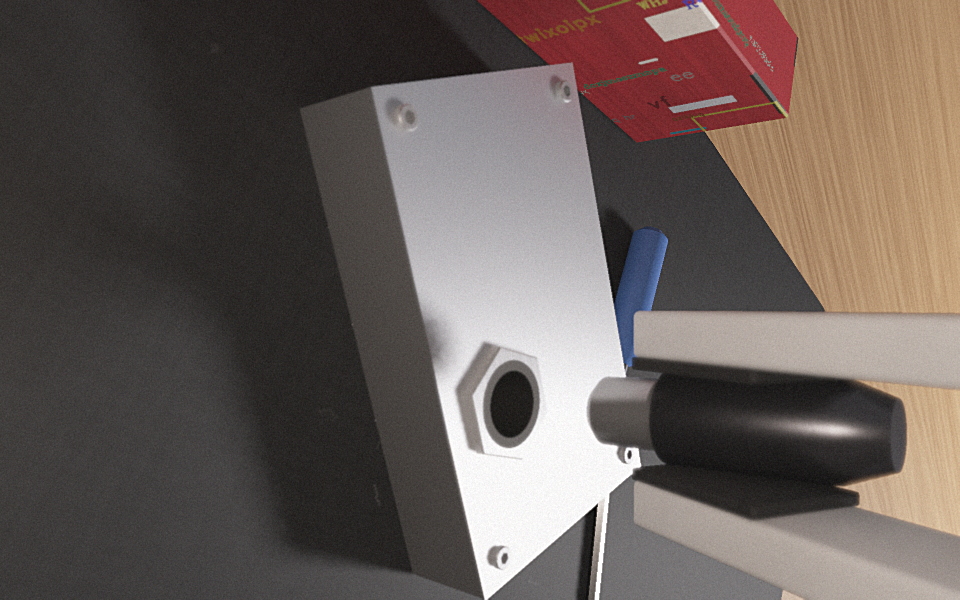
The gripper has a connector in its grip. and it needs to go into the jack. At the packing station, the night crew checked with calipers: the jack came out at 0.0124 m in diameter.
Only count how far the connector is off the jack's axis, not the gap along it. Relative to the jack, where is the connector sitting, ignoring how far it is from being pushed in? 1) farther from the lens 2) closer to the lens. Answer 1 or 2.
1

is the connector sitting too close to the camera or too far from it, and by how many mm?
too far from the camera, 7 mm

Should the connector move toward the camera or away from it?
toward

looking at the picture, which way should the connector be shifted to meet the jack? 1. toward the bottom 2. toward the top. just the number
1

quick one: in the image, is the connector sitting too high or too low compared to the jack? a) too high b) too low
a

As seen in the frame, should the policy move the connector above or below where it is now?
Below

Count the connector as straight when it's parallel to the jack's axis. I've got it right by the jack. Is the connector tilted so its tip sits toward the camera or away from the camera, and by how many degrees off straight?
Tip toward the camera, 3°

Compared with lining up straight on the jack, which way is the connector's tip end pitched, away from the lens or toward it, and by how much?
Toward the lens, 3°

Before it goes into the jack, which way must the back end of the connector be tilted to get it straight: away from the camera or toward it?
The back end must be tilted 3° toward the camera.
